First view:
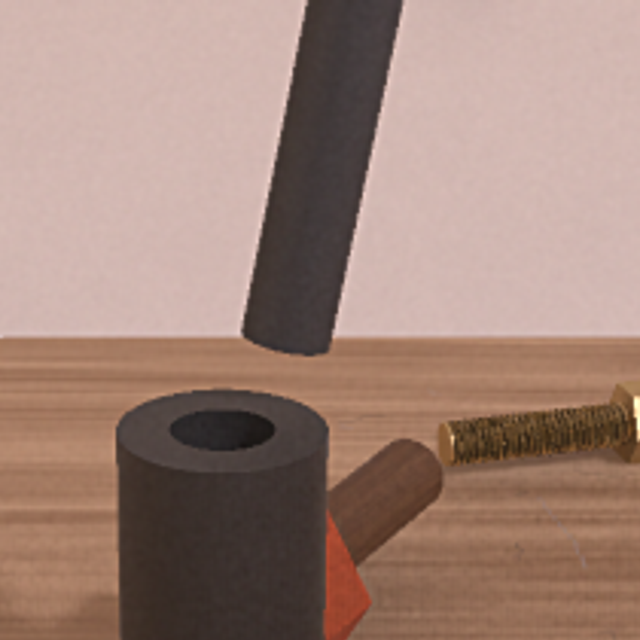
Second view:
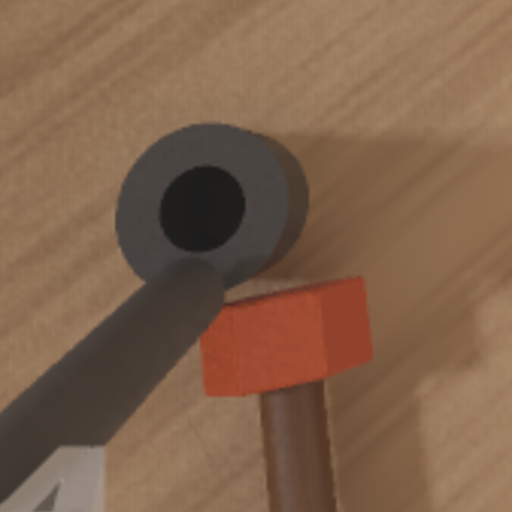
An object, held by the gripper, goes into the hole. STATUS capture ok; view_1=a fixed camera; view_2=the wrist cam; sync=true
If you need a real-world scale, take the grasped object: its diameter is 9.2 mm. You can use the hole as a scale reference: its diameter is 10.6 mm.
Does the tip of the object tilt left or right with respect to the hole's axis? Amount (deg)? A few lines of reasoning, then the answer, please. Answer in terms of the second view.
Tip at (187, 295)
50 mm back along its center line: (49, 434)
If it were straight, that would be at (111, 329)
The difference has a component of 51.8 px left
At about 11.29 px/mm, that's 51.8 / 11.29 = 4.6 mm
Its rear end leans asin(4.6 / 50) = 5° that way, so its tip points right
=> right, 5°
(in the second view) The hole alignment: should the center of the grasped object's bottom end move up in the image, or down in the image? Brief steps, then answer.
Tip at (187, 295), hole at (202, 208)
Gap along the axis ≈ 6.5 mm
Pushed straight in, it lands at (194, 292)
Its miss has a component of 83.9 px down in the image
Scale that way ≈ 8.4 px/mm
Offset = 83.9 / 8.4 = 10.0 mm
=> up
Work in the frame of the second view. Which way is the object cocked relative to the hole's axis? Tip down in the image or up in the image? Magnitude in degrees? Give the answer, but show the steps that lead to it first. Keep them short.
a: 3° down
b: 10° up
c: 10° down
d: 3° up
Tip at (187, 295)
50 mm back along its center line: (49, 434)
If it were straight, that would be at (111, 329)
The difference has a component of 106.1 px down in the image
At about 11.82 px/mm, that's 106.1 / 11.82 = 9.0 mm
Its rear end leans asin(9.0 / 50) = 10° that way, so its tip points up in the image
=> b
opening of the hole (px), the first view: (222, 429)
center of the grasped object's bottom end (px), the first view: (285, 340)
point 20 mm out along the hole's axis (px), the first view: (222, 238)
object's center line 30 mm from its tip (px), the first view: (345, 46)
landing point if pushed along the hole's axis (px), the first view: (284, 400)
